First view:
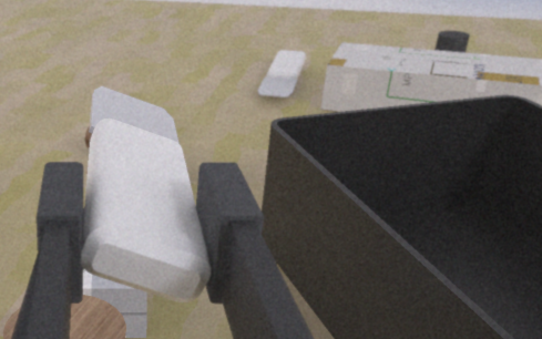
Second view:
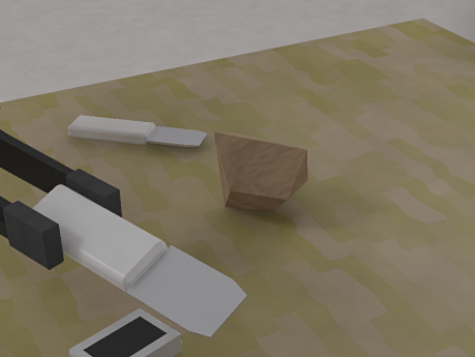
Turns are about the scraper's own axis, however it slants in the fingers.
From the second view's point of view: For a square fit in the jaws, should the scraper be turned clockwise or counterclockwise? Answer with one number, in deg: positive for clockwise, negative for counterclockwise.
+20
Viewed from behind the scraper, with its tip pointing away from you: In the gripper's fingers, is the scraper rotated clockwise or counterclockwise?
Clockwise
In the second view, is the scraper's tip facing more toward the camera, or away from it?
Toward
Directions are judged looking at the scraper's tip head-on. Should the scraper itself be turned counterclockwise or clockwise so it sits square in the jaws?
Clockwise
